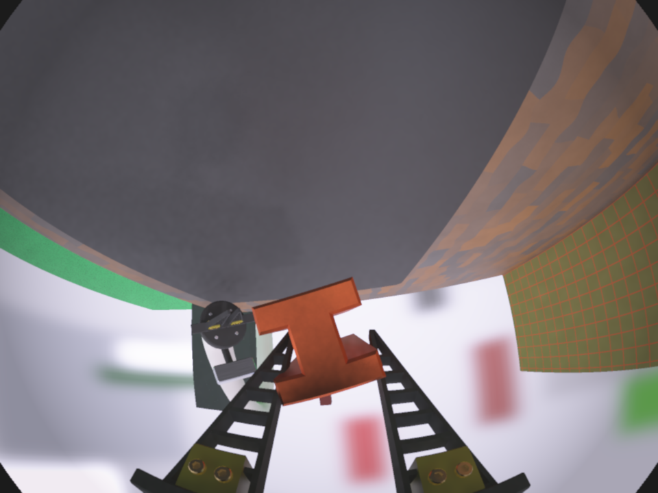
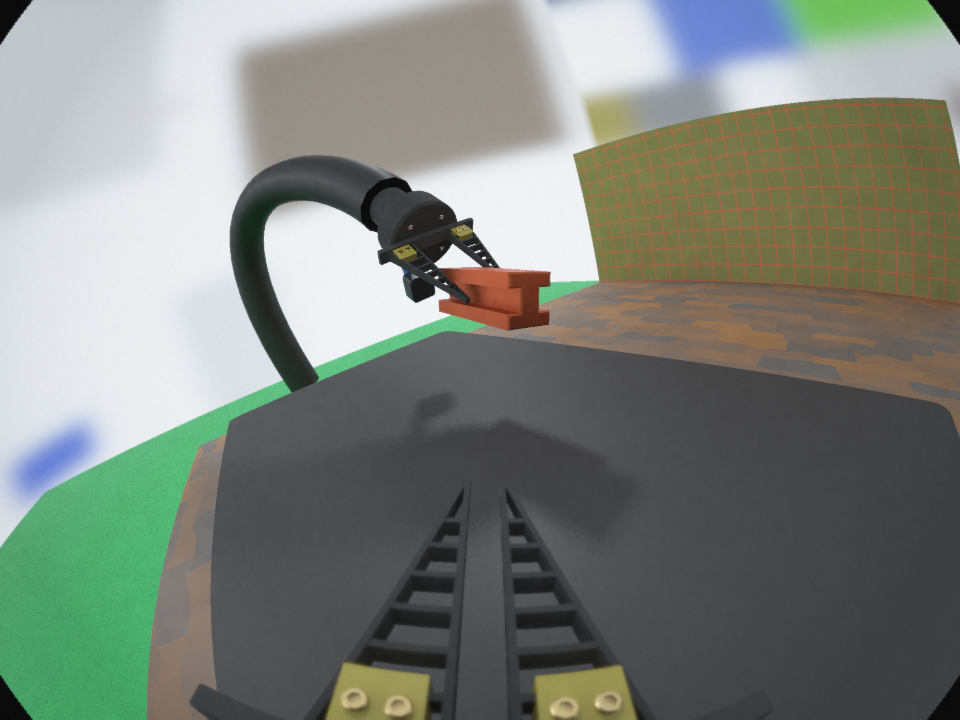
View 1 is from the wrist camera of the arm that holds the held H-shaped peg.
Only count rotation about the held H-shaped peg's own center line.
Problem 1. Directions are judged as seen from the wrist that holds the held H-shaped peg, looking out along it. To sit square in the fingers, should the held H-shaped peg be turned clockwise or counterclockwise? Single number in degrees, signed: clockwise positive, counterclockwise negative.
18
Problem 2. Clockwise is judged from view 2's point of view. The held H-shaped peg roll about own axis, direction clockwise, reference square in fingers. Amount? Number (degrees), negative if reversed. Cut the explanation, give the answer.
18
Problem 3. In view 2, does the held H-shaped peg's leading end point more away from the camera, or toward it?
Toward
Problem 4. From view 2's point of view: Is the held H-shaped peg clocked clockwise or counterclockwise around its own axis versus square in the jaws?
Clockwise
